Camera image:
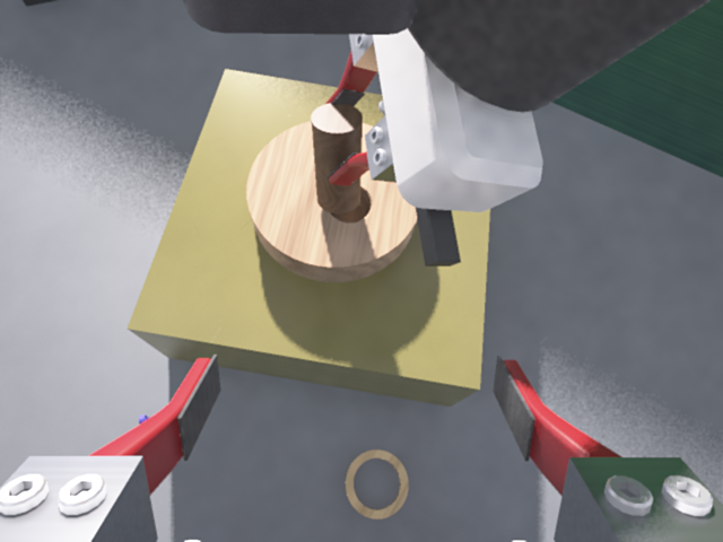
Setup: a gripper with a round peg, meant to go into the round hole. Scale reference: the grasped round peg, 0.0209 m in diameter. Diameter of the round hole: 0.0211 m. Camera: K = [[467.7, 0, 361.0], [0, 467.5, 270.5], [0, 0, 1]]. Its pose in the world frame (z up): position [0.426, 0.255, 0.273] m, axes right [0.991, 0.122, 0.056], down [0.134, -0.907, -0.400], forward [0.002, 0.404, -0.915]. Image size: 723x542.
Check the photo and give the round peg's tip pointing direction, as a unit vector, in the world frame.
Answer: [0.06, -0.25, -0.97]

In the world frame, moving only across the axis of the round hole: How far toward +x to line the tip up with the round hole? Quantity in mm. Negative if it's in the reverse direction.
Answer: 5.4

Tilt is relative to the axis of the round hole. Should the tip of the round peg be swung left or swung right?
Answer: It should be swung left.

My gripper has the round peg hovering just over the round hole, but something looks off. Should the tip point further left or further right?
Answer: Further left.

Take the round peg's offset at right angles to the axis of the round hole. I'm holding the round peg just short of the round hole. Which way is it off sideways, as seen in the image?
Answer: Left.

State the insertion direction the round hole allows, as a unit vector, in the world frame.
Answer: [0.00, 0.00, -1.00]

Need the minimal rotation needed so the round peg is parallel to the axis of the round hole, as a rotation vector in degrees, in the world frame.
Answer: [14, 4, 0]

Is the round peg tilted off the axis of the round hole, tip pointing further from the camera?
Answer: no

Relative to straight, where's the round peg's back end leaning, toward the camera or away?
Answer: It's leaning away from the camera.

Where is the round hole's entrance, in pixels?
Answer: x=350, y=203

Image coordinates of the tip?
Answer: x=338, y=198

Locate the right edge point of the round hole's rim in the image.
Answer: x=371, y=204

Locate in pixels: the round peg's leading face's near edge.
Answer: x=337, y=213

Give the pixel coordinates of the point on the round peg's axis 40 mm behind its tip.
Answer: x=337, y=126

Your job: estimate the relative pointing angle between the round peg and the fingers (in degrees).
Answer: 36.0 deg

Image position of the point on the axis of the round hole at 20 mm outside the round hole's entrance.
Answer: x=351, y=179

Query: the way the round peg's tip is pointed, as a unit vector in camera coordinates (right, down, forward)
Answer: [-0.02, 0.62, 0.78]

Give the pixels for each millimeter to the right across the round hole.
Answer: 2.1

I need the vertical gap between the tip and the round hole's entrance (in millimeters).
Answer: 4.6 mm

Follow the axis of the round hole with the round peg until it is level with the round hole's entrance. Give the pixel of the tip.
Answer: x=338, y=203

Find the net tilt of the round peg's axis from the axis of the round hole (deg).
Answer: 14.8 deg
